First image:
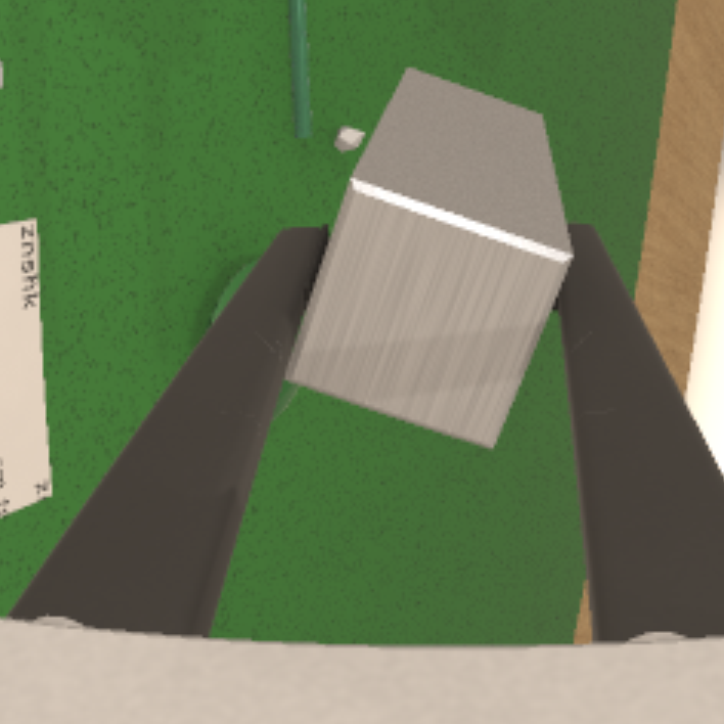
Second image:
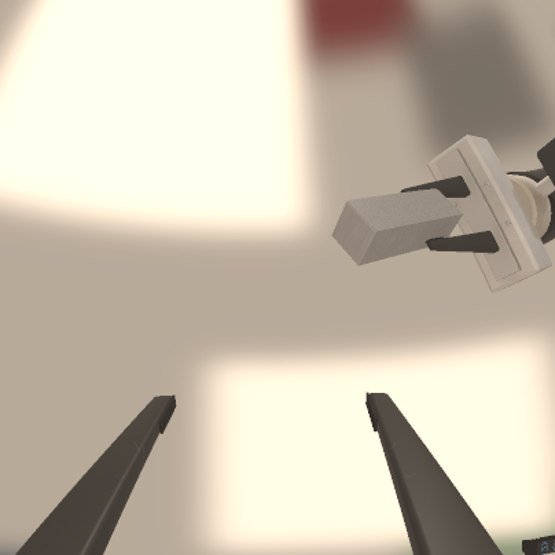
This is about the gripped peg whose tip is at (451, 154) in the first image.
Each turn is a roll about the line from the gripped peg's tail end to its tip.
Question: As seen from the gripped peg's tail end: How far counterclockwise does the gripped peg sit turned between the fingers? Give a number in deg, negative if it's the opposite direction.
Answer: -21
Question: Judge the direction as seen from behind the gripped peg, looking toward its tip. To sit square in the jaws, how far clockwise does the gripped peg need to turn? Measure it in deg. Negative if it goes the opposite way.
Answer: -21
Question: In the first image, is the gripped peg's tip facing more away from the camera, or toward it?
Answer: away
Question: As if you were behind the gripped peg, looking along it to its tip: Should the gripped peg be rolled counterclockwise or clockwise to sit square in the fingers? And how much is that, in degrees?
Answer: 21° counterclockwise
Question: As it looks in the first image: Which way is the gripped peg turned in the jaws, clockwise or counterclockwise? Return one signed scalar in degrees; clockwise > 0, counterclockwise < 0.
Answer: 21
